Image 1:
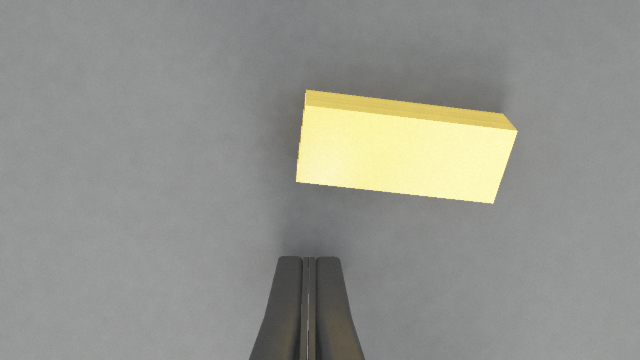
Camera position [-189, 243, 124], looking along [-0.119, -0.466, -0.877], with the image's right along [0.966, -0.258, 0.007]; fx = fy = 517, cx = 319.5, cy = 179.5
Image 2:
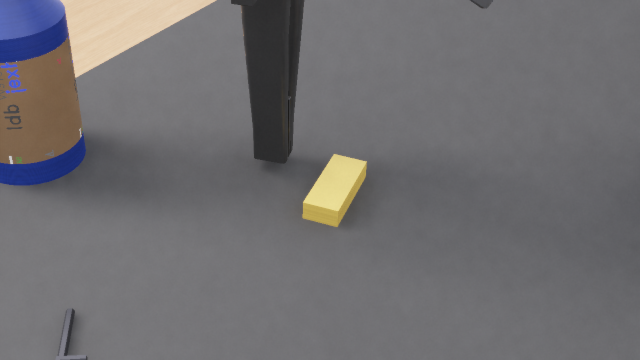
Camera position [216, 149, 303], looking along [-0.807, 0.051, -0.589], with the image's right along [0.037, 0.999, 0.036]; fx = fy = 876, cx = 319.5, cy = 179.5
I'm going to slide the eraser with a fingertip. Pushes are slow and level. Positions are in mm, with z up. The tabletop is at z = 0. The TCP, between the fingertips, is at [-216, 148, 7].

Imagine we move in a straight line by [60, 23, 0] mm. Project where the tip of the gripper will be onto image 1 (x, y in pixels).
[511, 167]

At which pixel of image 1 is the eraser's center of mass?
[400, 147]

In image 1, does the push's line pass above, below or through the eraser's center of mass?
Below it

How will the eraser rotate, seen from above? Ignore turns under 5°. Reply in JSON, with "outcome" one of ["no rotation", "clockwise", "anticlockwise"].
{"outcome": "anticlockwise"}

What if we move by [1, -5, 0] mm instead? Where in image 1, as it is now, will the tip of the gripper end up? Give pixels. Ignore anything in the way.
[315, 294]
